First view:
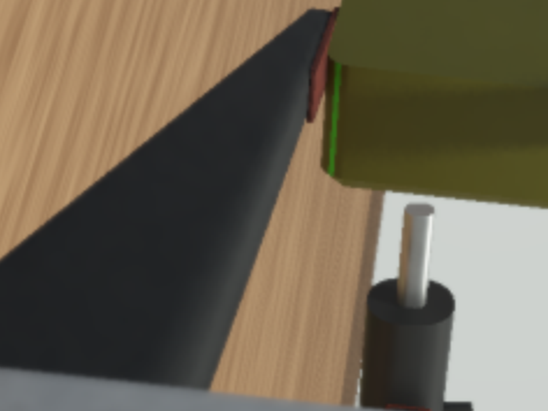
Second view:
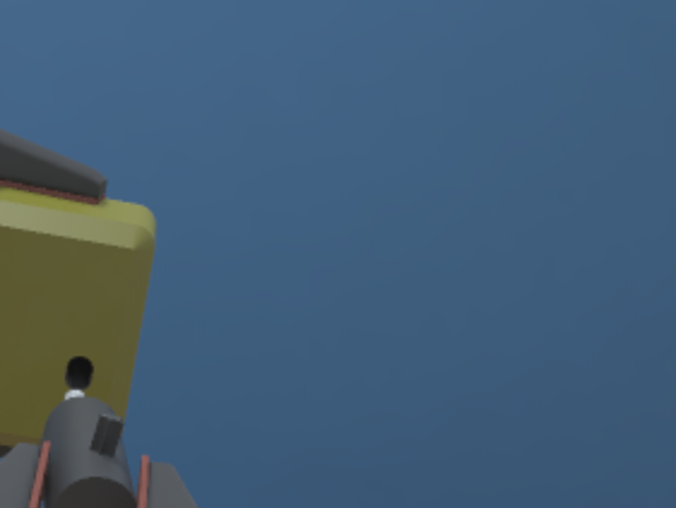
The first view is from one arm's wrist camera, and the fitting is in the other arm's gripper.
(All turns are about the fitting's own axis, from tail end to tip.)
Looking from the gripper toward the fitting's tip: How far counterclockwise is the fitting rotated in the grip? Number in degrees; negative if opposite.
-9
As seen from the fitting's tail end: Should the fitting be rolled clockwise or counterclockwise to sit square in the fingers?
counterclockwise
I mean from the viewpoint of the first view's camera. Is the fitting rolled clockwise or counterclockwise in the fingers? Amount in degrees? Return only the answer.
counterclockwise, 9 deg
